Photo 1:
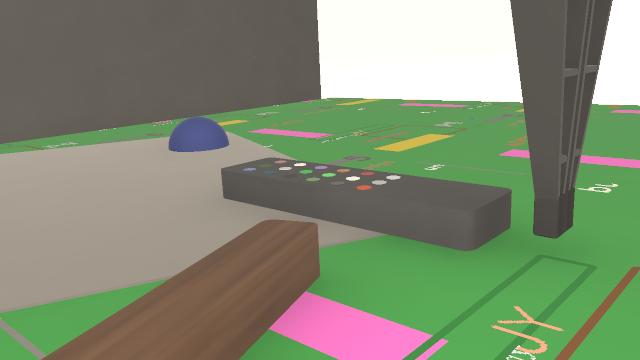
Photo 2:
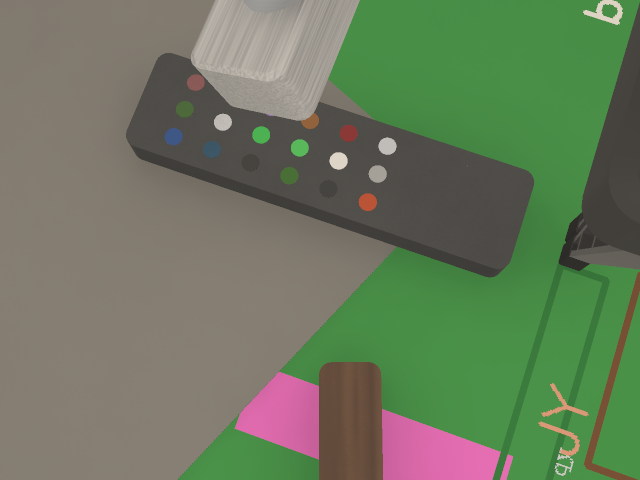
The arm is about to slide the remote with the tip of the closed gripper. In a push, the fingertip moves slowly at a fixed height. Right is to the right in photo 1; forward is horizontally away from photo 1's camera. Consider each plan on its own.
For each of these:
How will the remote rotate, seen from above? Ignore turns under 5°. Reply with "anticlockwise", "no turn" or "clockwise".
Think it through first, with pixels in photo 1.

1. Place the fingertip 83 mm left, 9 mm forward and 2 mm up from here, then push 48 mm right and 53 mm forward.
Center of mass: [347, 193]
Path: [337, 227] to [429, 189]
Looking along the push, its line passes 34 mm right of the center of mass.
Pushing on the right turns it counterclockwise.
Answer: anticlockwise

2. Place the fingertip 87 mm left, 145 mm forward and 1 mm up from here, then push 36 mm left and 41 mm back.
Center of mass: [347, 193]
Path: [324, 164] to [261, 181]
Looking along the push, its line passes 60 mm right of the center of mass.
Pushing on the right turns it counterclockwise.
Answer: anticlockwise

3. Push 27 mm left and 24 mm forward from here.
Center of mass: [347, 193]
Path: [553, 230] to [466, 215]
Looking along the push, its line passes 1 mm right of the center of mass.
That leaves almost no lever to turn it.
Answer: no turn
